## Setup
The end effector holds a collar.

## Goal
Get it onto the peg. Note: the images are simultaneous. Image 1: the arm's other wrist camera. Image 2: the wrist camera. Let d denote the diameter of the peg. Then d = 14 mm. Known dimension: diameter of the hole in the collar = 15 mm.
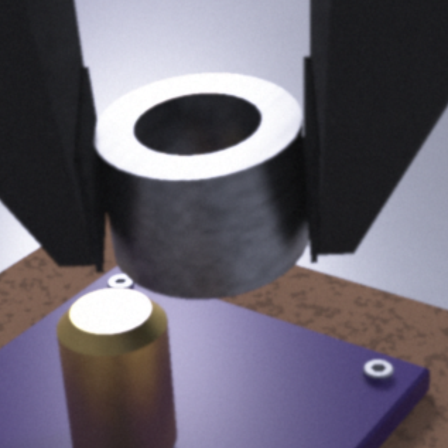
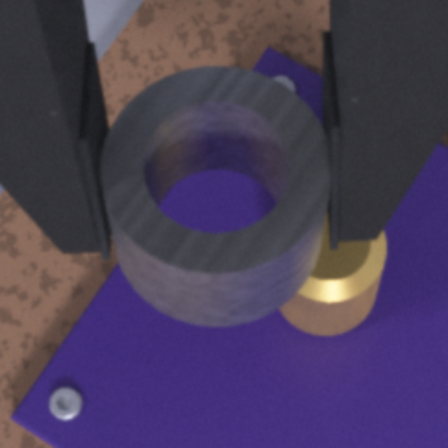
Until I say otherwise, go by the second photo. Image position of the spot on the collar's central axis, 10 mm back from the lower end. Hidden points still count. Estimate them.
(217, 192)

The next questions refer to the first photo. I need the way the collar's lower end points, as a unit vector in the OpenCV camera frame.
[0.09, 0.83, 0.55]

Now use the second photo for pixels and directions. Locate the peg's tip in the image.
(329, 241)

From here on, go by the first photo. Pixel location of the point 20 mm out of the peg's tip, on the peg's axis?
(94, 165)

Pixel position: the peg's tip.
(110, 310)

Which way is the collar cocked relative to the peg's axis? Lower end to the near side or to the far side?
far side

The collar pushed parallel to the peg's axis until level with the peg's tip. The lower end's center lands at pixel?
(215, 302)

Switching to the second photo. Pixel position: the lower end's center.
(217, 228)

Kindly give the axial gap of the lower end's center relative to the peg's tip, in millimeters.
8.8

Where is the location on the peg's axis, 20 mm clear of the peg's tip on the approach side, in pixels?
(335, 185)

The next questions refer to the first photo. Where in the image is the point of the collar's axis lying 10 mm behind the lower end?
(203, 170)

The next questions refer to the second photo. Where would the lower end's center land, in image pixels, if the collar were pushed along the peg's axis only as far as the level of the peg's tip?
(221, 251)

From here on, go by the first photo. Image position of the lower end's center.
(211, 241)
